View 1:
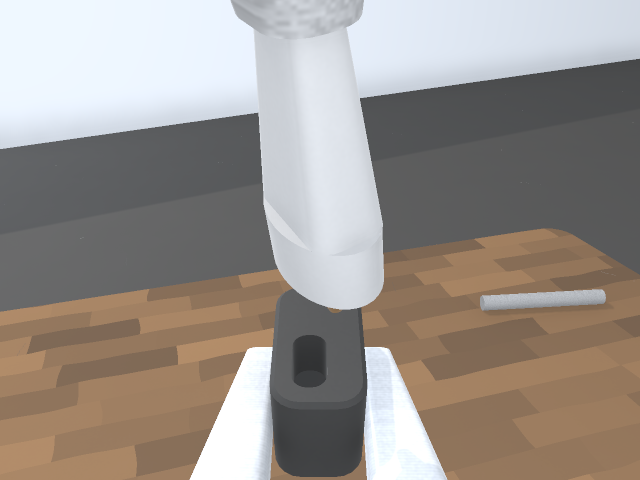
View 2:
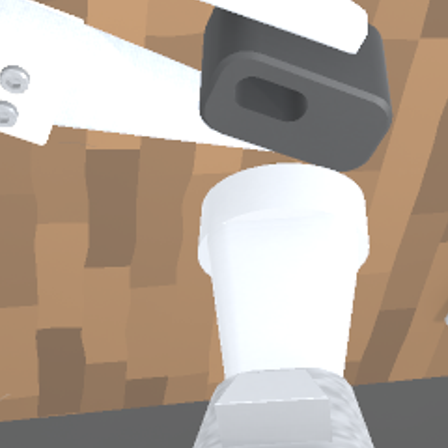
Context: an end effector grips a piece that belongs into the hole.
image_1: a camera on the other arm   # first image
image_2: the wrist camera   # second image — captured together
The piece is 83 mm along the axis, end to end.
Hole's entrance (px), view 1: [309, 360]
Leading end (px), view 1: [331, 302]
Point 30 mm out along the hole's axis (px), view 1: [307, 232]
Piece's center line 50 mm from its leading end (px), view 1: [299, 32]
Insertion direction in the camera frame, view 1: [0.00, 0.80, 0.61]
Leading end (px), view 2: [283, 167]
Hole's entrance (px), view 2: [270, 99]
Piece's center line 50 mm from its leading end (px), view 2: [283, 390]
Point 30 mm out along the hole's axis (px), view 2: [271, 224]
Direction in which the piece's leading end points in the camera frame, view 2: [-0.01, -0.63, 0.77]
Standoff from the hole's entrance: 11 mm
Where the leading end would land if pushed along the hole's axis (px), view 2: [282, 125]
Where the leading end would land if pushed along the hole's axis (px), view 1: [330, 344]
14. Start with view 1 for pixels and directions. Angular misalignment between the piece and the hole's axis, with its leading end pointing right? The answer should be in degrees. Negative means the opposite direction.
6
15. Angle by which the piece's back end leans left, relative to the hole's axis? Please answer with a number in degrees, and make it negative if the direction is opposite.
6
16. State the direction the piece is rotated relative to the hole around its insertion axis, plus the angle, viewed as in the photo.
counterclockwise, 29°
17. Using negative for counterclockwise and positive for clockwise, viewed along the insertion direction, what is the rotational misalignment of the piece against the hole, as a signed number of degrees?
-29°
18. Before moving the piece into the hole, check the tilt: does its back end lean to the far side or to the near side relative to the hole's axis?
Near side
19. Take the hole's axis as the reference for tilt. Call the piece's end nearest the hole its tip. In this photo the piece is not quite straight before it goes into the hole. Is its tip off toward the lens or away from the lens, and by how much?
Away from the lens, 3°
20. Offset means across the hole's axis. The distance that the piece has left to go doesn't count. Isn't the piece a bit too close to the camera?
No
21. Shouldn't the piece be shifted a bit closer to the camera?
Yes
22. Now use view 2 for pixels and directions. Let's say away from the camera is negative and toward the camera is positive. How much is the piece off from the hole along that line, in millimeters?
-5 mm
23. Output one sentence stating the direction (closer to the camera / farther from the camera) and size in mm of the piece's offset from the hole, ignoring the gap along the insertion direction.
The piece is 5 mm farther from the camera.
